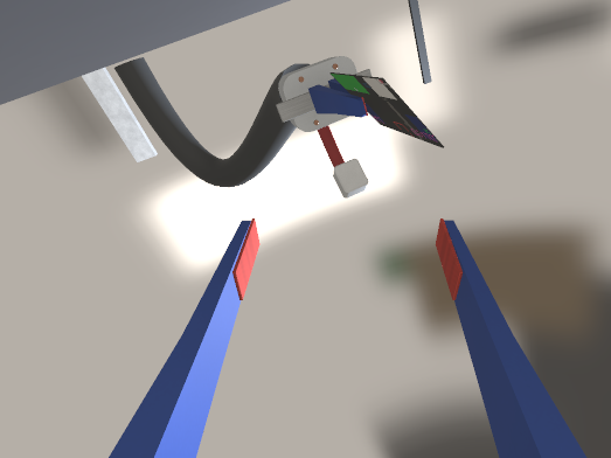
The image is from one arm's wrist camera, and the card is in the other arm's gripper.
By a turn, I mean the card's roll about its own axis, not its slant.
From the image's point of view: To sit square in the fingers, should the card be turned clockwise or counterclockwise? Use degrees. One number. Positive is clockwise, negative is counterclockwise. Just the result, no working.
30

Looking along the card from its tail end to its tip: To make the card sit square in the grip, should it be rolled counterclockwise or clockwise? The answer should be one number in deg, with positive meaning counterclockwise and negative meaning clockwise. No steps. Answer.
30

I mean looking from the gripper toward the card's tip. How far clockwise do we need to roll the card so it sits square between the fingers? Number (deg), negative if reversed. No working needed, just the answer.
-30

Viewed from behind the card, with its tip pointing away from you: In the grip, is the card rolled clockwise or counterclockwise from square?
clockwise
